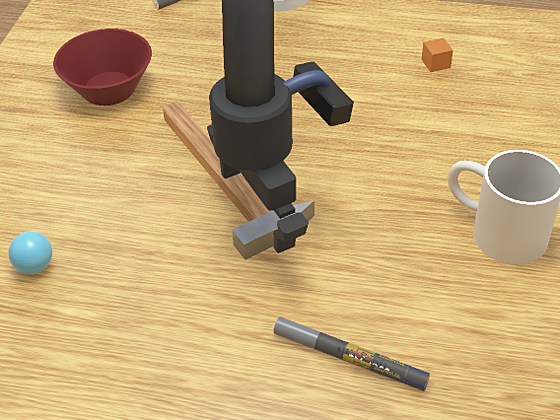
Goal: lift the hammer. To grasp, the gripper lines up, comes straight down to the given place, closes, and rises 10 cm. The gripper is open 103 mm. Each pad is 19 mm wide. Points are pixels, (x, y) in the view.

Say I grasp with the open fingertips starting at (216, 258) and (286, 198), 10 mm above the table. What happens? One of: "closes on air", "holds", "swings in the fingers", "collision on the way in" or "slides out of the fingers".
holds
